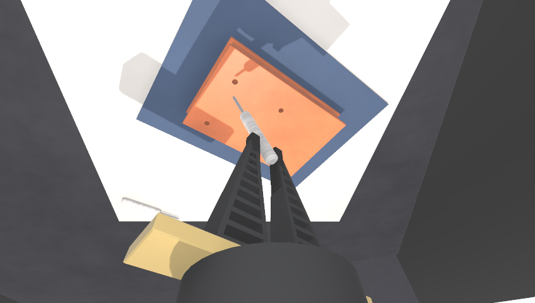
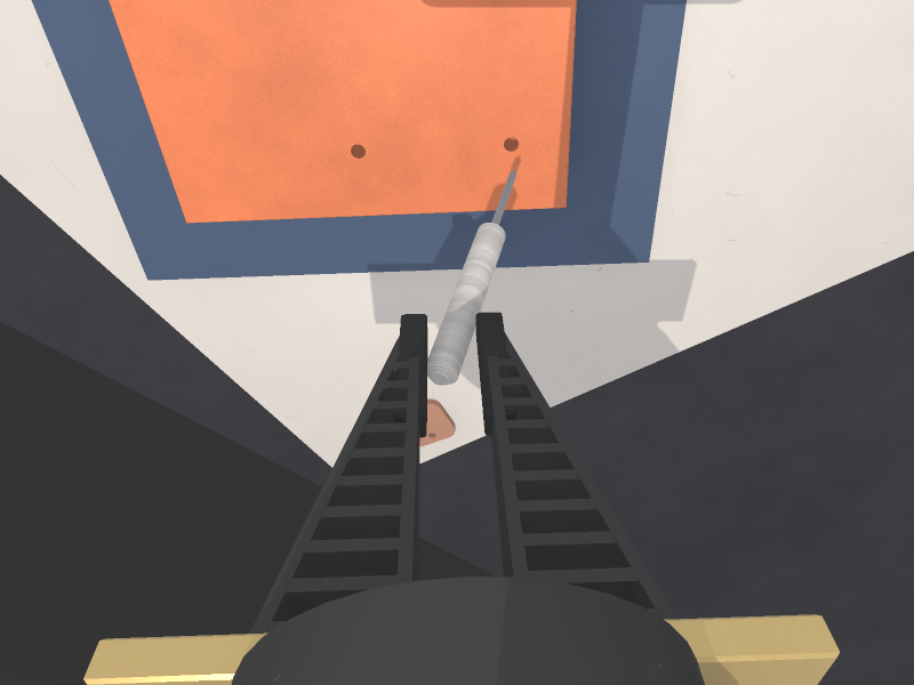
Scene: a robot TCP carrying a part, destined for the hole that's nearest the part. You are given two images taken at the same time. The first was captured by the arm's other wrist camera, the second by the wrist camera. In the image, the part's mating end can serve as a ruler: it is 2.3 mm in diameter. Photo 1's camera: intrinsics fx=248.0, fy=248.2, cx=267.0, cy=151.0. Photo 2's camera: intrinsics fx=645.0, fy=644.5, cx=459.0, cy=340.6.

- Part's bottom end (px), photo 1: [233, 96]
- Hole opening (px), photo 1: [234, 81]
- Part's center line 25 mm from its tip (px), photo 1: [241, 110]
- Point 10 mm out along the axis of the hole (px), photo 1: [234, 86]
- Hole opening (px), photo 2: [511, 144]
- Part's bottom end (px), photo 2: [514, 169]
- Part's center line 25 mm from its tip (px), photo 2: [497, 217]
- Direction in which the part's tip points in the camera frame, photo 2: [0.26, -0.73, 0.64]
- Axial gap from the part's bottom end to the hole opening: 25.5 mm
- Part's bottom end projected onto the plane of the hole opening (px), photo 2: [511, 139]
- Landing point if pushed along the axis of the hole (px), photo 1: [233, 83]
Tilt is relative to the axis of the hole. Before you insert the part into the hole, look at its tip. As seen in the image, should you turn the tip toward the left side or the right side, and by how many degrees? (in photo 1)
The right side, 17 degrees
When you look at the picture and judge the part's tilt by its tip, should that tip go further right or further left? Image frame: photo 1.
The tip should go further right.
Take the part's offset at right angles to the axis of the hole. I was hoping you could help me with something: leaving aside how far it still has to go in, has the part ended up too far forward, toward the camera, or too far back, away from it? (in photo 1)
back
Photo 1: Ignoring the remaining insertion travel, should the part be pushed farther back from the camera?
No.
